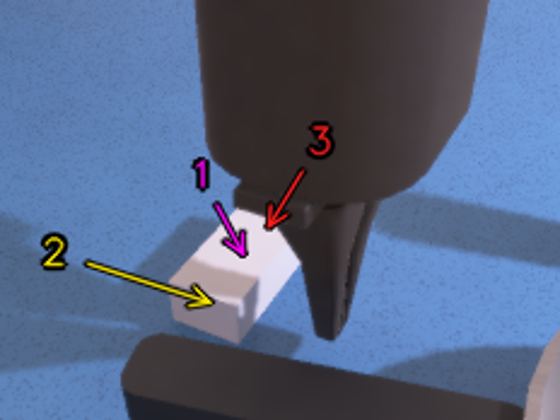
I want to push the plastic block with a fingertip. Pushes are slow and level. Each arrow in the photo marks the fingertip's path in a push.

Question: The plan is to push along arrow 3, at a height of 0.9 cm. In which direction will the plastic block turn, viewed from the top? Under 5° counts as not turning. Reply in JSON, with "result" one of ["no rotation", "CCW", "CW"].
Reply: {"result": "no rotation"}
